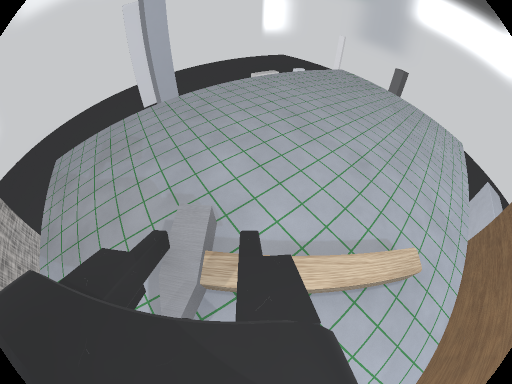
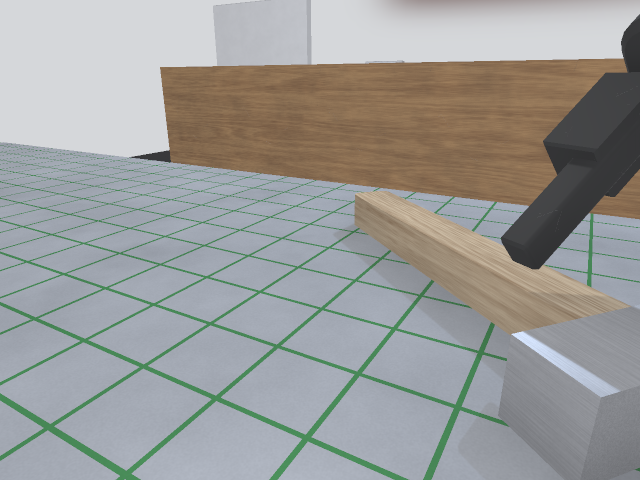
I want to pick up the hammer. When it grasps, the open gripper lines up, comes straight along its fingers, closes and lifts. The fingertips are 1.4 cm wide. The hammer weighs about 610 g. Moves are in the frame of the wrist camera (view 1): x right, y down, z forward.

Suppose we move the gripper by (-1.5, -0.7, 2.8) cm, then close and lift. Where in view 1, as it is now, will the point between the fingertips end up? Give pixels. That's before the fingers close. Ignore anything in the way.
(194, 222)

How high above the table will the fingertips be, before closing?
1.9 cm

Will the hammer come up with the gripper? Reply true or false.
true

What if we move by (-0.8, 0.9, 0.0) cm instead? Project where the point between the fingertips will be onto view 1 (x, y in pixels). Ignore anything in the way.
(193, 251)

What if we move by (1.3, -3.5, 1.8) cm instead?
(225, 188)

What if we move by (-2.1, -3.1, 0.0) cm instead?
(173, 193)

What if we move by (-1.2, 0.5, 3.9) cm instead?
(202, 233)
